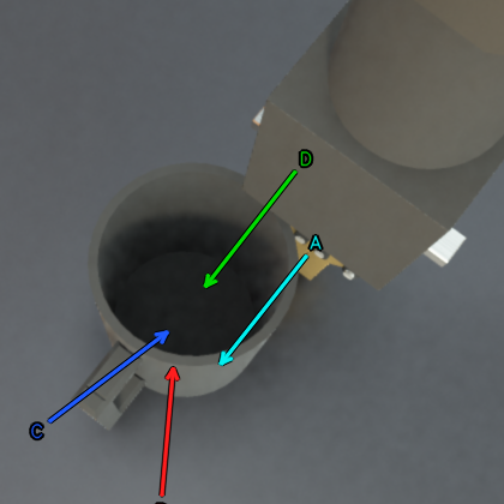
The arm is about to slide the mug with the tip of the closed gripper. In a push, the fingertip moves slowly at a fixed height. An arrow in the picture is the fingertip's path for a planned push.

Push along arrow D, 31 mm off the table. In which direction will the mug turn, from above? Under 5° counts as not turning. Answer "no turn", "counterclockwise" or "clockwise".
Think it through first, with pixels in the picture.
The push goes from (295, 171) to (206, 285).
In the picture, it goes mostly down.
The center of mass is at (178, 310). Projected to the push's height, it's at (178, 317).
The push's line passes through the center of mass.
Pushing down, through the center of mass, slides it with almost no turn.
Answer: no turn
